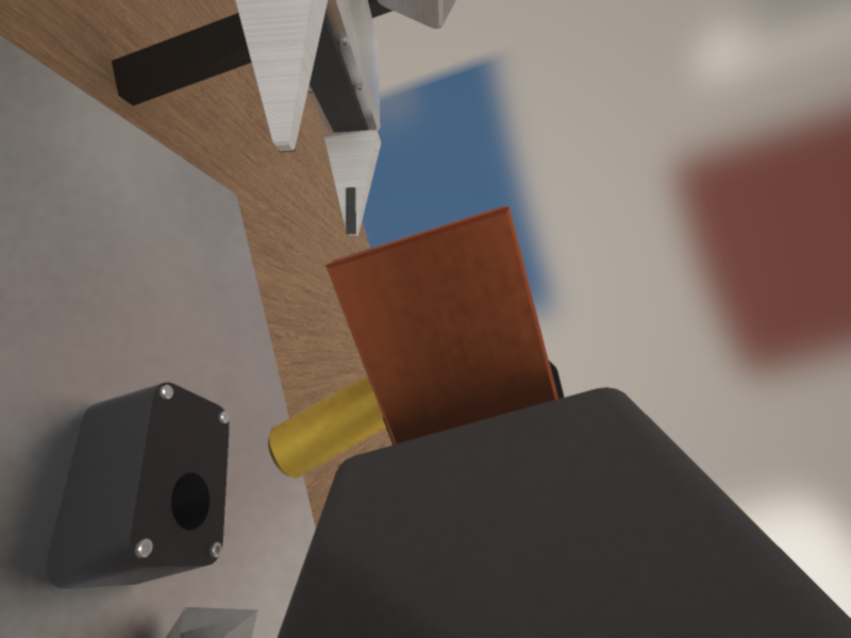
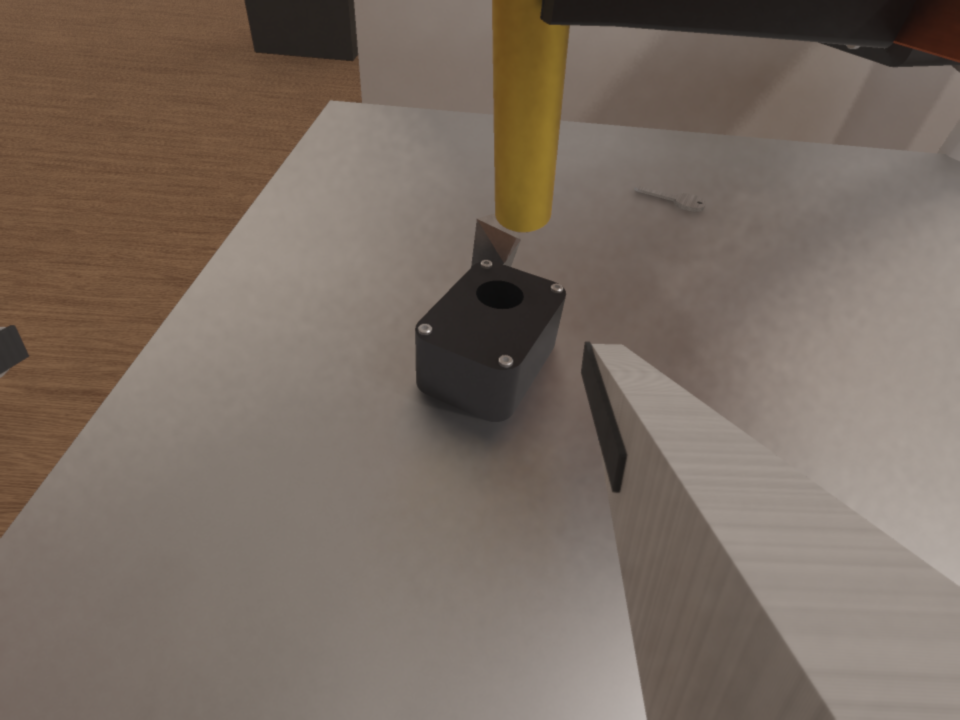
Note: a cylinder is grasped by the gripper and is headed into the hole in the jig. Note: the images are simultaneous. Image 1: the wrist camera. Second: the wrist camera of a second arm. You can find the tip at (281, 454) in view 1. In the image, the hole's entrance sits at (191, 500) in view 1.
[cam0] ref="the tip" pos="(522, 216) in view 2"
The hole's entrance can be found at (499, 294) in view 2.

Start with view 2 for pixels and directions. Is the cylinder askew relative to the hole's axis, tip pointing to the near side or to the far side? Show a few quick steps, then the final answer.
If it were straight, the cylinder would be seen about 62° from end-on
It's seen about 49° from end-on
Its back end leans 62 - 49 = 13° to the near side, so its tip points to the far side
Answer: far side

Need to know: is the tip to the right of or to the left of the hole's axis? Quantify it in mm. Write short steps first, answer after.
Tip at (522, 216), hole at (499, 294)
Gap along the axis ≈ 42.9 mm
Pushed straight in, it lands at (510, 306)
Its miss has a component of 12.0 px right
Scale that way ≈ 2.26 px/mm
Offset = 12.0 / 2.26 = 5.3 mm
Answer: right, 5.3 mm

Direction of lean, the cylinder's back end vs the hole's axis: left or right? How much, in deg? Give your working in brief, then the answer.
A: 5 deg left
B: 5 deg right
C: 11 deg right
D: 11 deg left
Tip at (522, 216)
50 mm back along its center line: (528, 87)
If it were straight, that would be at (542, 72)
The difference has a component of 12.8 px left
At about 3.24 px/mm, that's 12.8 / 3.24 = 4.0 mm
Its back end leans asin(4.0 / 50) = 5° that way, so its tip points right
Answer: A

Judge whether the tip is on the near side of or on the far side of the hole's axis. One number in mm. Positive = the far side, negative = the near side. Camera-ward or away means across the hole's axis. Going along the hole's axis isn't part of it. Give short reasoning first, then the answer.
View 2: tip at (522, 216), hole at (499, 294)
View 1: tip at (281, 454), hole at (191, 500)
Let g be the gap along the axis, d the offset away from view 2's camera, and s the offset to the right in view 2
s ≈ 5.3 mm
In view 2 it looks 30.1 mm out along the axis: 0.81 g + 0.59 d - 0.01 s = 30.1
In view 1 it looks -7.5 mm across the axis (down is positive): 1.0 d + 0.06 s = -7.5
Solving: g = 42.9 mm, d = -7.8 mm
Answer: -7.8
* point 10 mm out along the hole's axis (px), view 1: (214, 494)
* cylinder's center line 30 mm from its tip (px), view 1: (351, 415)
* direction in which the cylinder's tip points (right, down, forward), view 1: [-0.88, 0.48, -0.05]
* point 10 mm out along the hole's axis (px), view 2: (502, 275)
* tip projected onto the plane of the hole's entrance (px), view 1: (179, 483)

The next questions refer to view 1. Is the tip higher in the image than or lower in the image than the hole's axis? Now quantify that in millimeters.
higher, 7.6 mm

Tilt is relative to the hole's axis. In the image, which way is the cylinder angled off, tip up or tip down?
Tip down

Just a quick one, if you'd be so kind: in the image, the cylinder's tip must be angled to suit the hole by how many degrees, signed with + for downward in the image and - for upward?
-13°
